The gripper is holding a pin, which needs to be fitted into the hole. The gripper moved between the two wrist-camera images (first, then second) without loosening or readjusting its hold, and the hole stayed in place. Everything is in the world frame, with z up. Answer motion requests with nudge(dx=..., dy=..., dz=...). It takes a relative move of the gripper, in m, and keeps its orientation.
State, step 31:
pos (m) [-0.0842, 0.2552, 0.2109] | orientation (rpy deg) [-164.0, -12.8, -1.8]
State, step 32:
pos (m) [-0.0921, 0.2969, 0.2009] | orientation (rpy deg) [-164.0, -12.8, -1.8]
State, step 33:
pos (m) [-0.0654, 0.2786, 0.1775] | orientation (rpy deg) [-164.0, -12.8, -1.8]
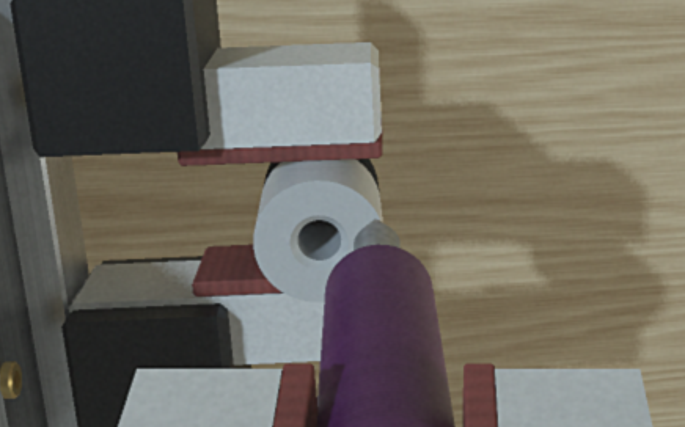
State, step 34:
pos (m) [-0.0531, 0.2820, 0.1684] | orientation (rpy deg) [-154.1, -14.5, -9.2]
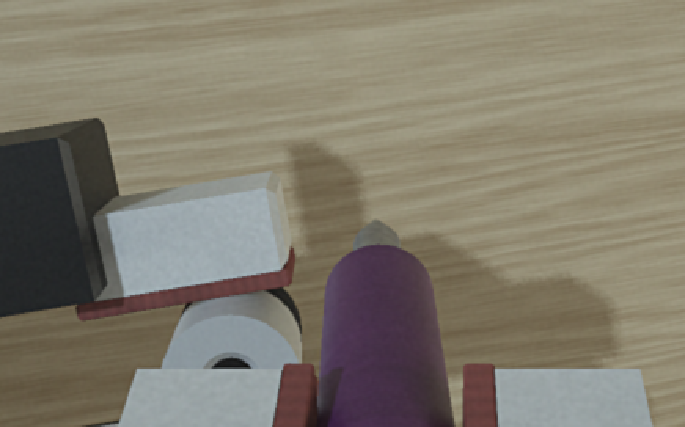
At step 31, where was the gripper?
[-0.0842, 0.2552, 0.2109]

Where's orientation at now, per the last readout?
[-154.1, -14.5, -9.2]
